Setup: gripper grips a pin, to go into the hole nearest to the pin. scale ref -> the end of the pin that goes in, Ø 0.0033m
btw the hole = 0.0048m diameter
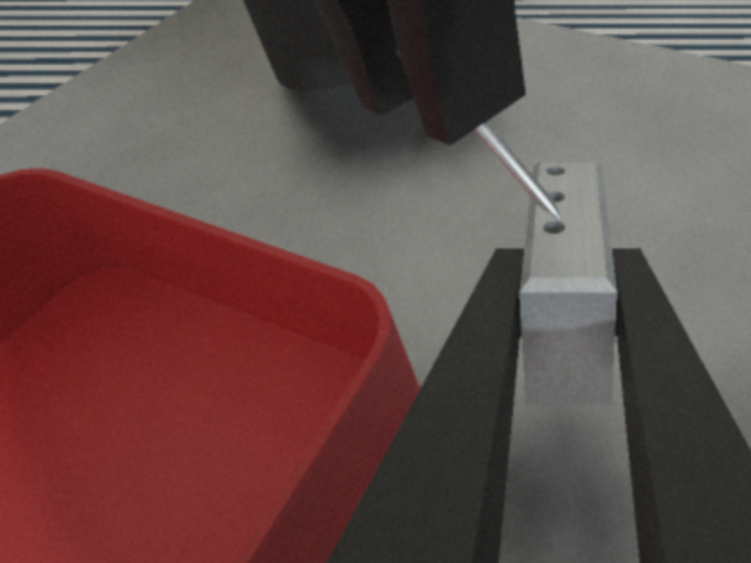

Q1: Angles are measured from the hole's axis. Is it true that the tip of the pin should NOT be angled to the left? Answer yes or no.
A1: no

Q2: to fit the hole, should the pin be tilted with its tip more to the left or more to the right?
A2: left

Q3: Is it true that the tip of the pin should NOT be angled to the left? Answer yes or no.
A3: no

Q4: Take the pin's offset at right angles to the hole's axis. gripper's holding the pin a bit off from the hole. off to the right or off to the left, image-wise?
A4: to the right

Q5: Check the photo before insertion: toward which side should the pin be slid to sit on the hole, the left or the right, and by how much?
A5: The left, 1.7 mm

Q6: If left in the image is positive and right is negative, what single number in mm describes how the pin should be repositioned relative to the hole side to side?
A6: +1.7 mm

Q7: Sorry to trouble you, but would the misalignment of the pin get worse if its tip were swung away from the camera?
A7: No

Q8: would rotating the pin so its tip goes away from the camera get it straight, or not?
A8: yes

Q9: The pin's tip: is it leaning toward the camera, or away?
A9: toward
